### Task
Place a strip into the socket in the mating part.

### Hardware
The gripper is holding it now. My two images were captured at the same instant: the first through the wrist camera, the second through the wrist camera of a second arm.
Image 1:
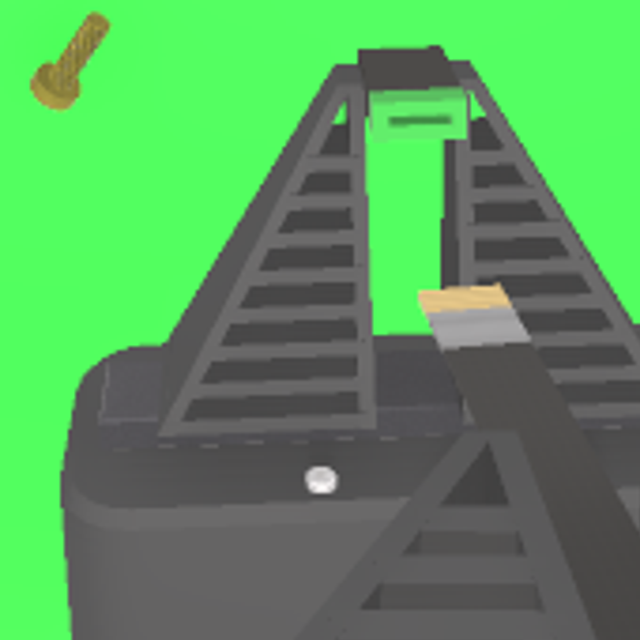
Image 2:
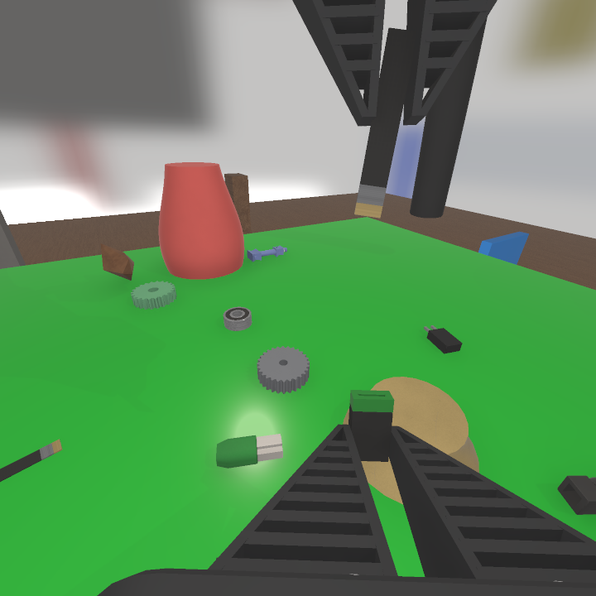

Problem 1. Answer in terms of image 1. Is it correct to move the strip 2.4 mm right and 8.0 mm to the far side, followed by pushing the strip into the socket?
No. Tilt the strip's tail end 5° left and 6° to the near side, pivoting on its tip. Then make that move, and push it straight in.
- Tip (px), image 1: (458, 291)
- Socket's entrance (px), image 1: (420, 121)
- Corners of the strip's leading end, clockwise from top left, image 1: (417, 291), (499, 284), (499, 291), (416, 297)
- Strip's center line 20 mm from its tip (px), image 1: (520, 411)
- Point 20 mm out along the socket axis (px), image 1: (439, 175)
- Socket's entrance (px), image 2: (371, 394)
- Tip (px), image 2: (367, 216)
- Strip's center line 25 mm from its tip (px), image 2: (382, 137)
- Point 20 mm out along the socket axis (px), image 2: (375, 343)
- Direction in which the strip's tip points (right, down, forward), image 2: [-0.14, 0.95, 0.26]
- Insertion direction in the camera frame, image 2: [-0.02, 0.98, 0.20]
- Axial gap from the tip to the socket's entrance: 64.3 mm
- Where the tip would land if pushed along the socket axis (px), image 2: (355, 385)
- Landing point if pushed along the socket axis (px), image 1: (389, 79)
